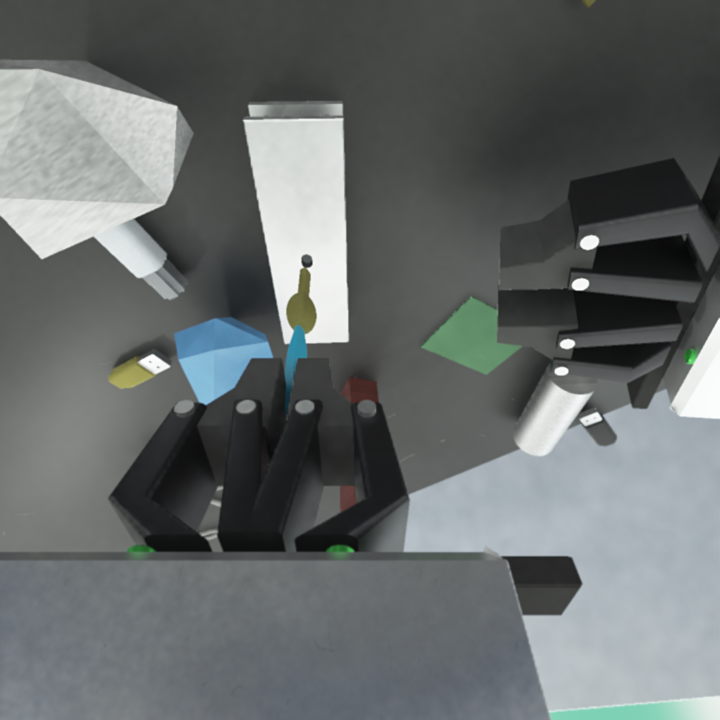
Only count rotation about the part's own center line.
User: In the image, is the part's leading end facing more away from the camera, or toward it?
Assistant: Away

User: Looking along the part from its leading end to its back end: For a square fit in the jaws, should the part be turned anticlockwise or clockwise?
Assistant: Anticlockwise

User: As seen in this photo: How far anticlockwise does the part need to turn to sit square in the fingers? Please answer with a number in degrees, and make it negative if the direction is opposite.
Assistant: -23.1
